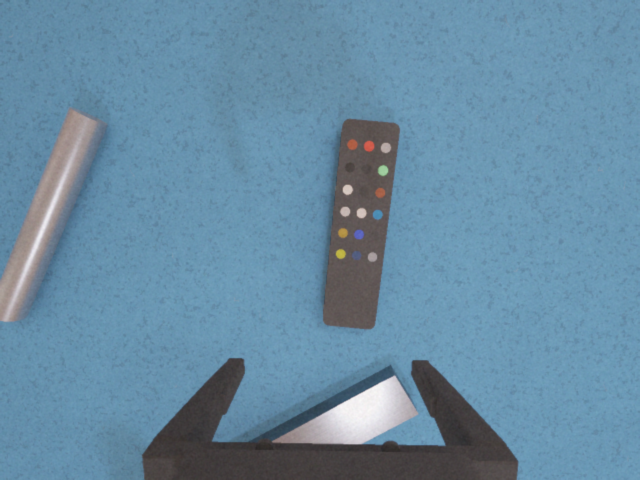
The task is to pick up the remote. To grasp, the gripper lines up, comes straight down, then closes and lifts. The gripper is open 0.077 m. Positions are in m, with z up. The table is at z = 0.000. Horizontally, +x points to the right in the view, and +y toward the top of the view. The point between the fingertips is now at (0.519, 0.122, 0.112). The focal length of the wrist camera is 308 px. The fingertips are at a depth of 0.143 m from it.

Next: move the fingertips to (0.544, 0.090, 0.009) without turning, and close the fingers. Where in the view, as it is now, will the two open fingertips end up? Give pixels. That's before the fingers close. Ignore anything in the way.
(310, 334) and (406, 334)

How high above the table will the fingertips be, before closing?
0.009 m

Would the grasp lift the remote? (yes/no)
no

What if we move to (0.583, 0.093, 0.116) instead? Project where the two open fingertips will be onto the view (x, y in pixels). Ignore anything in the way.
(383, 431) and (553, 434)

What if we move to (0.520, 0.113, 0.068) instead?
(266, 341) and (393, 342)

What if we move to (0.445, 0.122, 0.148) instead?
(12, 418) and (226, 421)

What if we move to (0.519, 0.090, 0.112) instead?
(247, 428) and (408, 430)
